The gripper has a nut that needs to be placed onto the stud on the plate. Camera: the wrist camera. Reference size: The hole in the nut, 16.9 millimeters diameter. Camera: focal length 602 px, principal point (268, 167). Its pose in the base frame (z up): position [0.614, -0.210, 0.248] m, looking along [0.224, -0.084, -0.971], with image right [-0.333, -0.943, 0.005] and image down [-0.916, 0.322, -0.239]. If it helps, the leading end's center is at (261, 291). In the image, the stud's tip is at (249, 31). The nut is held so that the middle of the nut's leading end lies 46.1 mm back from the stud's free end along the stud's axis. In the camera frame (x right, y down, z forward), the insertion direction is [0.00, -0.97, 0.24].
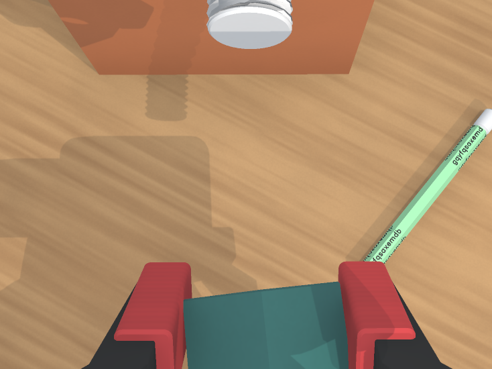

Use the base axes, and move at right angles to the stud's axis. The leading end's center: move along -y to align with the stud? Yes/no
no
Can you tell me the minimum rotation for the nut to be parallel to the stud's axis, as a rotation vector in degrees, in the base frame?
[0, 1, -6]
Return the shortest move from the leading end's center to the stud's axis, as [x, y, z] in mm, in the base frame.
[0.6, 1.9, 6.1]
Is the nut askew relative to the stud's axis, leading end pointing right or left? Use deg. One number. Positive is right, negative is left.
-6
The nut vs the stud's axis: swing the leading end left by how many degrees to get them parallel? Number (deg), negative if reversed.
-6
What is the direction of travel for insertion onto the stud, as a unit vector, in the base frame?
[0.94, -0.33, 0.00]
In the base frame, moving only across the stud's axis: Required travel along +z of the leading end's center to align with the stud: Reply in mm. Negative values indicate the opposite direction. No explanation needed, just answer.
6
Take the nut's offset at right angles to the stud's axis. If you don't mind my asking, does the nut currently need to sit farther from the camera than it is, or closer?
closer
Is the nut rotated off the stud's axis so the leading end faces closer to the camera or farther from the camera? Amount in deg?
closer, 1 degree
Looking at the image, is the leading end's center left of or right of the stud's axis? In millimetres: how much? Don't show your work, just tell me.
right, 2 mm
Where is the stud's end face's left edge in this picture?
(210, 31)
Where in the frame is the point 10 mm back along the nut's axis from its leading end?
(268, 350)
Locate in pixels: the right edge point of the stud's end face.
(289, 32)
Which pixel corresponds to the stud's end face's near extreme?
(249, 12)
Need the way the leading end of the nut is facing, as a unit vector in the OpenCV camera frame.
[-0.11, -0.97, 0.21]
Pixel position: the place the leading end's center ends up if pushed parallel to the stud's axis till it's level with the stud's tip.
(260, 46)
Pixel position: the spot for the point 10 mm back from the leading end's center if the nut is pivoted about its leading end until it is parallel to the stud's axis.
(261, 351)
